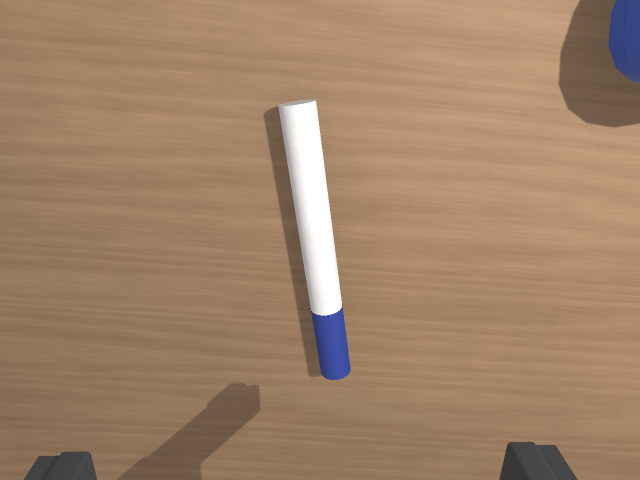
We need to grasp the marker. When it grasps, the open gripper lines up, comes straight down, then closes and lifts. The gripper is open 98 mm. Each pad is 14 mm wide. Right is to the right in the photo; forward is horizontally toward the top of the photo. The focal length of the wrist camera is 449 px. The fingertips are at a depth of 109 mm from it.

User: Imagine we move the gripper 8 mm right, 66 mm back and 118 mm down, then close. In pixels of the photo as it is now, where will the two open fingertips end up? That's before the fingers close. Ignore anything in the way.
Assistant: [226, 373] and [407, 370]

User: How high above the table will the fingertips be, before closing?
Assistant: 8 mm

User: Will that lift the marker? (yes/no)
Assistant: yes

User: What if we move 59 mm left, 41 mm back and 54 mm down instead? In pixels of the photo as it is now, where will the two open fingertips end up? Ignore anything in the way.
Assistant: [19, 436] and [277, 431]
